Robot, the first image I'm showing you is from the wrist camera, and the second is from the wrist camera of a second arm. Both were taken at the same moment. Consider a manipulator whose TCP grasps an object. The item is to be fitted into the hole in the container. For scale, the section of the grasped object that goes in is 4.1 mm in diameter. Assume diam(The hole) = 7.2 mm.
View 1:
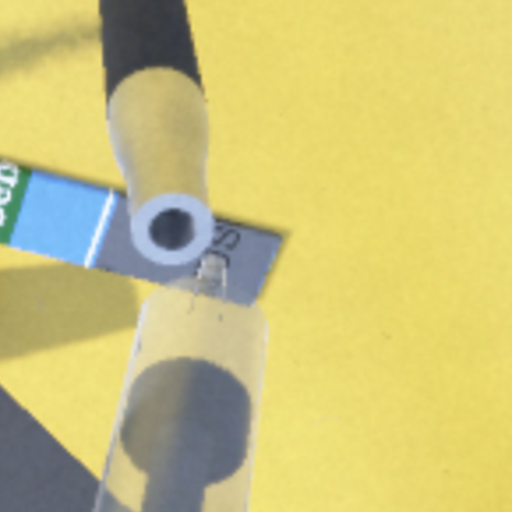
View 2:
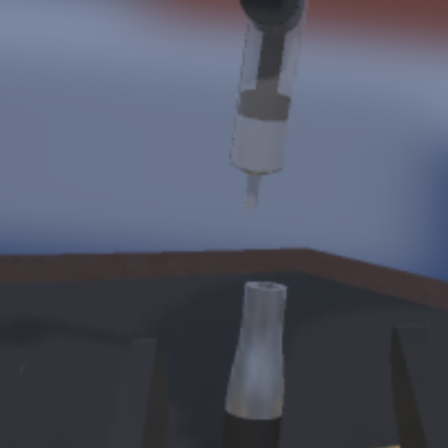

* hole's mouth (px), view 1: [172, 229]
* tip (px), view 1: [214, 266]
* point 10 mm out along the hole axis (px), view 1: [177, 265]
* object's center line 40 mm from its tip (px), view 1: [177, 479]
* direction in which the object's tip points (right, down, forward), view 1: [0.16, -0.59, 0.79]
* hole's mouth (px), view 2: [266, 285]
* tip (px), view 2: [250, 207]
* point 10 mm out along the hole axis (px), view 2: [269, 252]
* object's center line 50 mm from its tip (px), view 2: [273, 39]
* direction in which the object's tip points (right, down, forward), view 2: [-0.14, 0.96, 0.26]
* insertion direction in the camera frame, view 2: [-0.10, 0.99, 0.07]
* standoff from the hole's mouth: 21.9 mm
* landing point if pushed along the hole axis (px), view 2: [243, 280]
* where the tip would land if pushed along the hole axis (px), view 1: [199, 185]
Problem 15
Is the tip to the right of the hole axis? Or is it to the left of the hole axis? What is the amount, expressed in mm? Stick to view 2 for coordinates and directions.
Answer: left, 6.9 mm
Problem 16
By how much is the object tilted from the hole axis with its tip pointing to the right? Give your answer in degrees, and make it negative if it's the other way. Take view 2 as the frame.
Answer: -2.4
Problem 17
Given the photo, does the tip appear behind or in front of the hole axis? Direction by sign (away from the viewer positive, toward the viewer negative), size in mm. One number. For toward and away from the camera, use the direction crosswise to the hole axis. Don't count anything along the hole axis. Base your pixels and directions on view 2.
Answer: +4.4
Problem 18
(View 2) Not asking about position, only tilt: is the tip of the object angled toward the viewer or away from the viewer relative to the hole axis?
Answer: away
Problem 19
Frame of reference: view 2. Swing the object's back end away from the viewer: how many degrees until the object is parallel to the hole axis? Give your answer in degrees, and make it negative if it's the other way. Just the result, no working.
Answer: +11.4
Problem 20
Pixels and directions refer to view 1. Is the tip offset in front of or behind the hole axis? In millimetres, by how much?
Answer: in front, 6.6 mm
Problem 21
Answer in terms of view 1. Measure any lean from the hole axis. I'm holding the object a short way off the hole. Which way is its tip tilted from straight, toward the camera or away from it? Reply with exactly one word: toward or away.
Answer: toward
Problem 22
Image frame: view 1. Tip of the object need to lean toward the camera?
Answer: No
